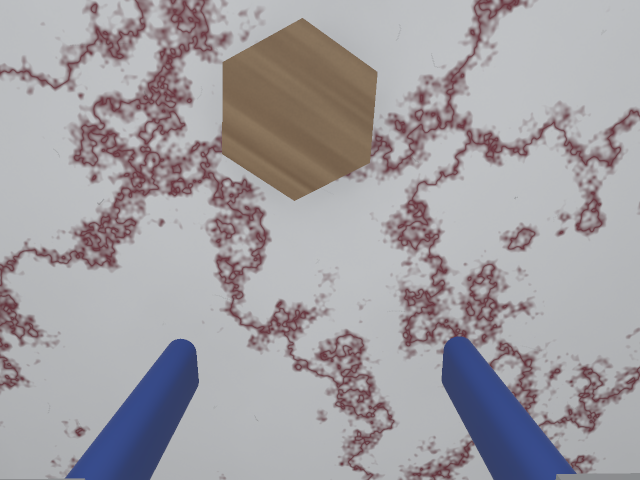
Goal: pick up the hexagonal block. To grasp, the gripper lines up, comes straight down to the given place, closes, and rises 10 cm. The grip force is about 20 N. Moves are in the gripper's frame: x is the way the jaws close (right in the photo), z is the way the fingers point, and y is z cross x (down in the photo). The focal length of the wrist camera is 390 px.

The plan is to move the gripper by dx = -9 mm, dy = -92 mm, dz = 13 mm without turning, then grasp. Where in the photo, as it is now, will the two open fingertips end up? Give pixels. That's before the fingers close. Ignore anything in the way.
[161, 103] and [419, 101]

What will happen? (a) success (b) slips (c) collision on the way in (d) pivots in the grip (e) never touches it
a
